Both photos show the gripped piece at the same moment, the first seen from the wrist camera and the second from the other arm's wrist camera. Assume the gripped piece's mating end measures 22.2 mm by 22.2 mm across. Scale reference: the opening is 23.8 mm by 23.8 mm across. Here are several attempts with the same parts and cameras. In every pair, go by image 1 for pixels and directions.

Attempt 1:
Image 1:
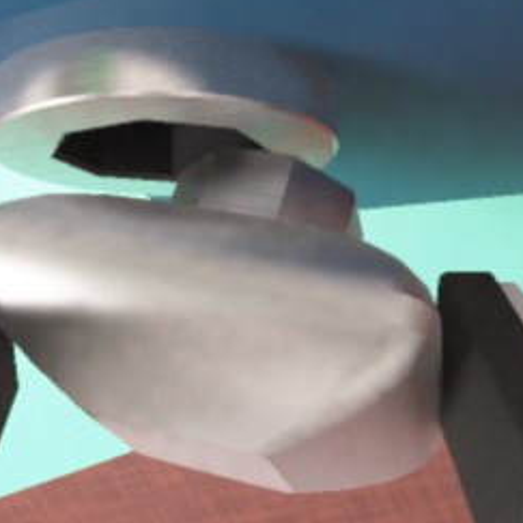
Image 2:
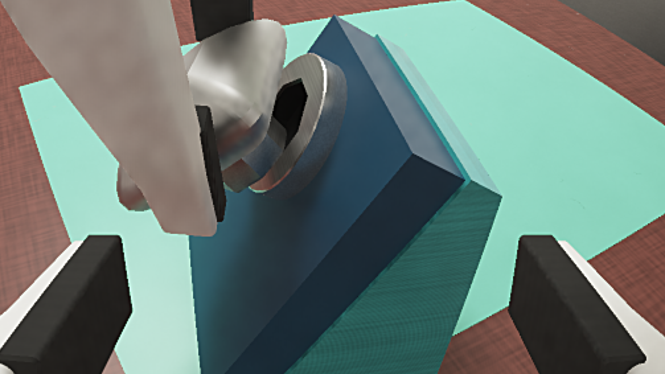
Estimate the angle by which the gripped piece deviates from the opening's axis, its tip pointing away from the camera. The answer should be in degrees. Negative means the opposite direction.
12
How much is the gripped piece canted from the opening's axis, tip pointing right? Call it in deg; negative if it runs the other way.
17
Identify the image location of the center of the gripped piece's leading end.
(275,195)
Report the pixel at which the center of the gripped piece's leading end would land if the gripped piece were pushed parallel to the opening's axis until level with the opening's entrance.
(274,161)
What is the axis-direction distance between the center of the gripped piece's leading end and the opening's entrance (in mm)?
4

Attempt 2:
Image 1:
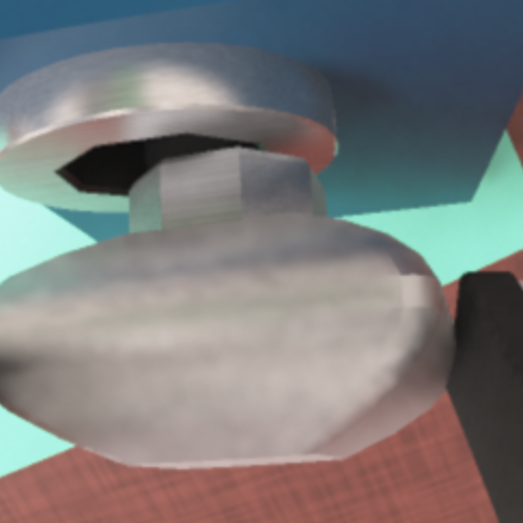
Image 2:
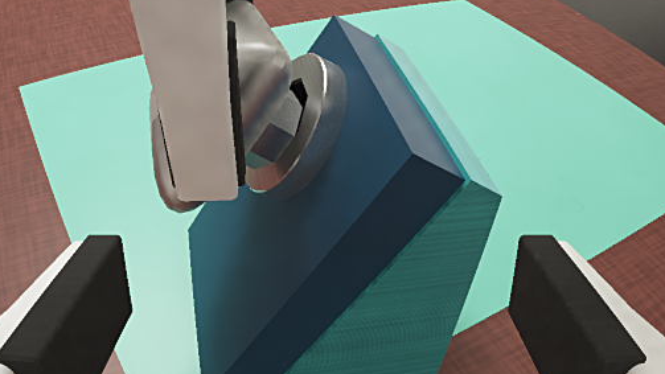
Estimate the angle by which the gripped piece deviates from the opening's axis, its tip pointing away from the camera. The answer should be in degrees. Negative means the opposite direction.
4
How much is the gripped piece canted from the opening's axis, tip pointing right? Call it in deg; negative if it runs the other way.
2
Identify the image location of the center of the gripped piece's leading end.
(227,182)
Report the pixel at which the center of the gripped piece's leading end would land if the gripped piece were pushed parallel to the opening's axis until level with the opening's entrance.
(225,161)
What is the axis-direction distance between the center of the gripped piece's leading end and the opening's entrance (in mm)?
3

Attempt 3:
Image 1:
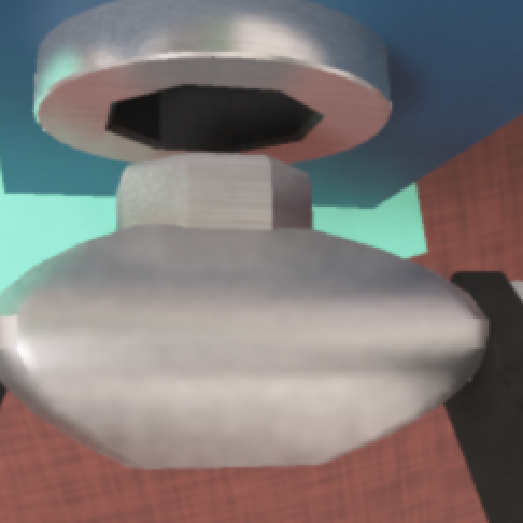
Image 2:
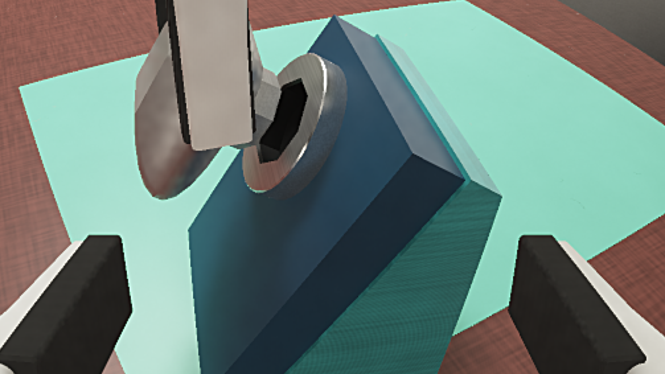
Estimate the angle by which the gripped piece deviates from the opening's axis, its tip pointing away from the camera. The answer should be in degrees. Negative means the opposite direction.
0
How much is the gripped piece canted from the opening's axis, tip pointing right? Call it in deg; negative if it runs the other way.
-1
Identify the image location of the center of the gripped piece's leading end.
(211,178)
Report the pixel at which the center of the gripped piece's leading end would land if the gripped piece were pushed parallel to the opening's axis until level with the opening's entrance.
(211,123)
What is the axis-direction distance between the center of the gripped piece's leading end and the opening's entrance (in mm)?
7

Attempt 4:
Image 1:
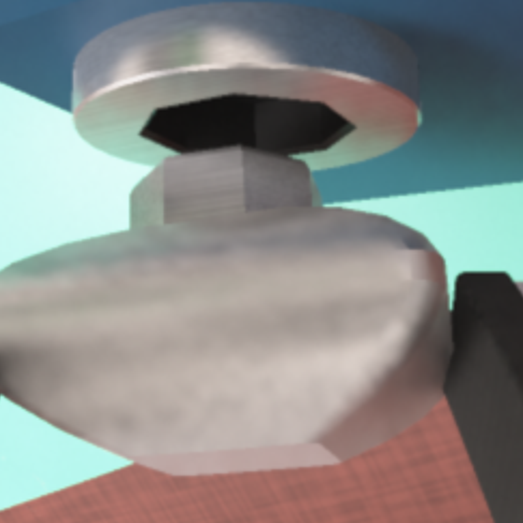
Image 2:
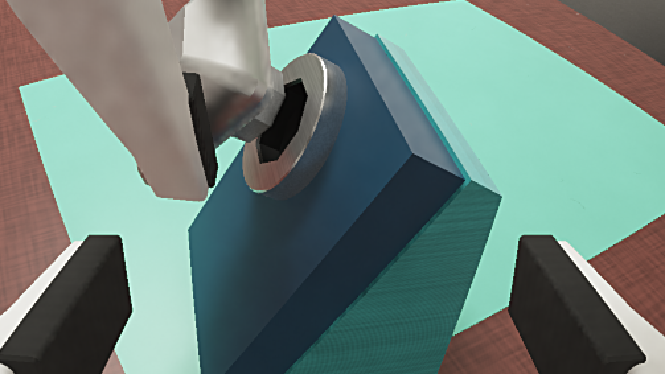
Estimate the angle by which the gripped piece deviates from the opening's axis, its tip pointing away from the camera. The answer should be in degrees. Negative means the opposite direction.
10
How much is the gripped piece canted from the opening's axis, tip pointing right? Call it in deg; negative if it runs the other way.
-2
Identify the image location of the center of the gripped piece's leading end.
(226,187)
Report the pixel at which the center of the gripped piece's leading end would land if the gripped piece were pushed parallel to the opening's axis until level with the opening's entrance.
(226,133)
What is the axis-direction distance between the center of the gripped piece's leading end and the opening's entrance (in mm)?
7

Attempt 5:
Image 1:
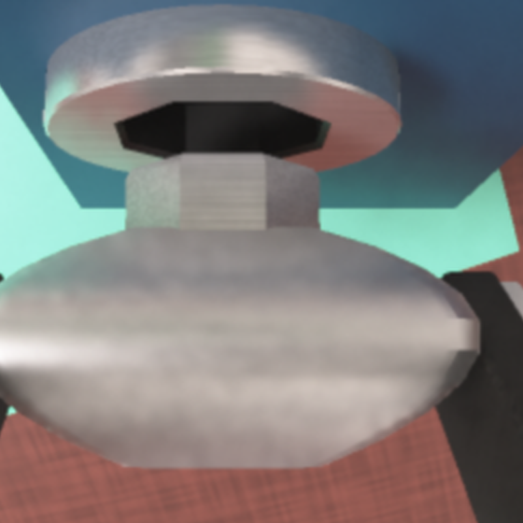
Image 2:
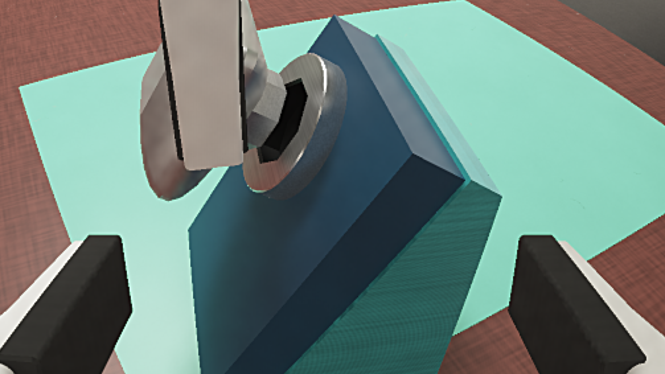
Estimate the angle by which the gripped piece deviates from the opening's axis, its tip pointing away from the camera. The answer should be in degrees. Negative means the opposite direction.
0
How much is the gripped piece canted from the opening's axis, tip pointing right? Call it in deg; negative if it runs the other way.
0
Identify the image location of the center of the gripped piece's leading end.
(222,178)
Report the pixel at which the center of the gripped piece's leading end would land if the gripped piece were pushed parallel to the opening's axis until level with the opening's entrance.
(222,135)
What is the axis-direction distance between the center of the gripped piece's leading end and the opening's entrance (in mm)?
5
